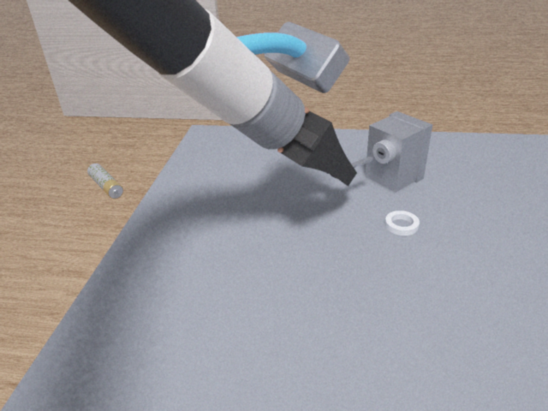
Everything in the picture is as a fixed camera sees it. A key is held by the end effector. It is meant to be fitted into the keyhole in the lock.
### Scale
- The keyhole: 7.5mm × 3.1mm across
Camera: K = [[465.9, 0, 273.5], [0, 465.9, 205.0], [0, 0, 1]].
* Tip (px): [372, 158]
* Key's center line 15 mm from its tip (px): [361, 162]
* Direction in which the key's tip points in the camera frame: [0.84, -0.34, 0.42]
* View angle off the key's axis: 52°
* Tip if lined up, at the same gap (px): [372, 157]
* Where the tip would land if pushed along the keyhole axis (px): [381, 154]
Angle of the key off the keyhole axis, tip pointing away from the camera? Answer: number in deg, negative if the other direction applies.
-4
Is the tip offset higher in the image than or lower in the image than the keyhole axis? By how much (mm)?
Lower, 1 mm
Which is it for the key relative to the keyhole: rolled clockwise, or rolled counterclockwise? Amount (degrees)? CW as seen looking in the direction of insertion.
Can't tell exactly from this view: probably between 36° clockwise and 13° counterclockwise. I'd look again from closer, or from another side.
